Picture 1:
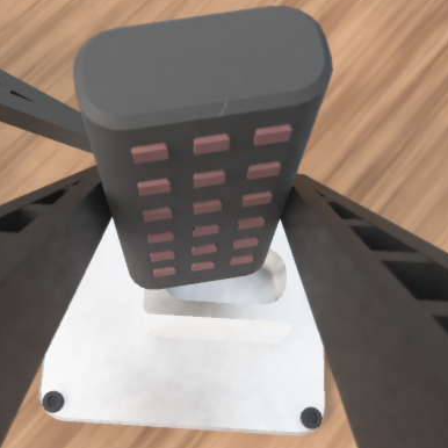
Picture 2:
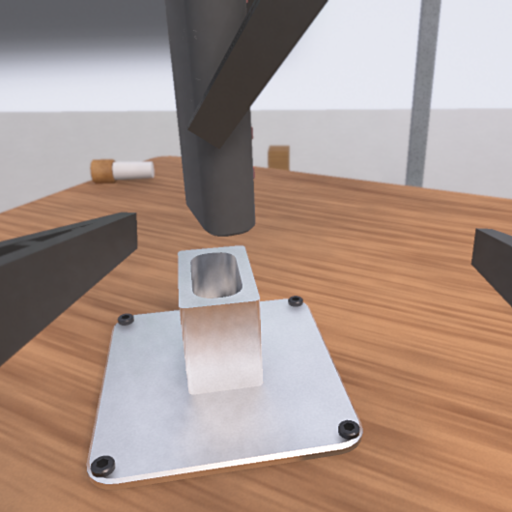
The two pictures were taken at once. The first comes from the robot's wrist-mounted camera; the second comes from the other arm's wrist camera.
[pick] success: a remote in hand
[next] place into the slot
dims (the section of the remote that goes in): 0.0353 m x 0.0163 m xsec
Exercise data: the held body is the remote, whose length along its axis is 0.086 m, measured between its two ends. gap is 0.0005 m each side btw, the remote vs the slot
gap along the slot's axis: 25.4 mm
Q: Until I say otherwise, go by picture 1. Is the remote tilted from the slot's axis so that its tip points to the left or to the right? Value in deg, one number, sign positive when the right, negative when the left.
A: +2
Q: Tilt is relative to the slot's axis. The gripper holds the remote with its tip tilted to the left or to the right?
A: The tip is tilted to the right.
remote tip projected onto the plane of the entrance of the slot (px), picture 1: x=192, y=279
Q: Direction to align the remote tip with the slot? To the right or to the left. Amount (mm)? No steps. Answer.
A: right, 8.6 mm
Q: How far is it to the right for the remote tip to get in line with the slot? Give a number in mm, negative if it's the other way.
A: +8.6
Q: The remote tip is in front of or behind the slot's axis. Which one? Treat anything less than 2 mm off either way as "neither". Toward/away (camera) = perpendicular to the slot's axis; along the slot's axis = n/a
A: in front
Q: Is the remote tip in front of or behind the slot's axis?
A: in front
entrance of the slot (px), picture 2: x=215, y=273
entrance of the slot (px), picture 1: x=224, y=273
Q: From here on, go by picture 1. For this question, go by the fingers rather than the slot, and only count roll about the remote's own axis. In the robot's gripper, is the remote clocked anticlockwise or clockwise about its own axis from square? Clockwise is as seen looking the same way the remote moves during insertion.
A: anticlockwise
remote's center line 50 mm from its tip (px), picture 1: x=198, y=170
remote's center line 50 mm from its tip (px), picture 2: x=207, y=54
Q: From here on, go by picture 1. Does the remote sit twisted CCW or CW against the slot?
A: It sits twisted 12° CCW.
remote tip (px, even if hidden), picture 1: x=196, y=253
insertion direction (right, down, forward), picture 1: [-0.01, 0.35, 0.94]
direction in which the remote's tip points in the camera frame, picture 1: [0.02, 0.36, 0.93]
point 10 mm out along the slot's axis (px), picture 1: x=227, y=263
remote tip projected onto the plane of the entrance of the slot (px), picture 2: x=224, y=284
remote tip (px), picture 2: x=219, y=216
